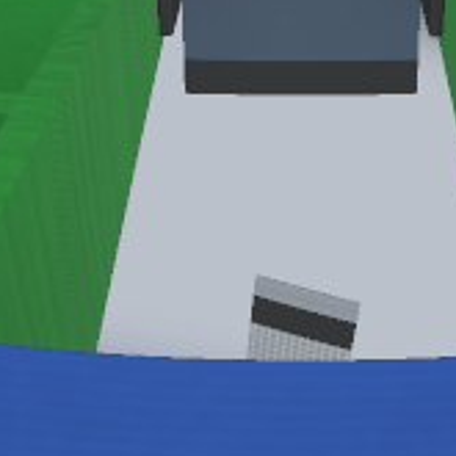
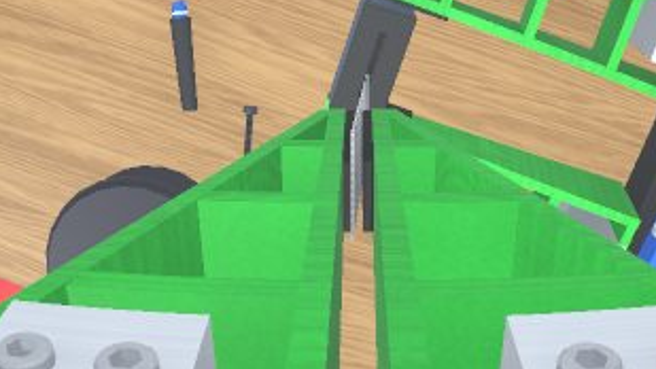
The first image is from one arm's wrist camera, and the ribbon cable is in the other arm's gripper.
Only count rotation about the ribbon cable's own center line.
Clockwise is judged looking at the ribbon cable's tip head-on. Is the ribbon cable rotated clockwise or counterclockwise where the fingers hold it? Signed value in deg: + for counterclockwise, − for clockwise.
0
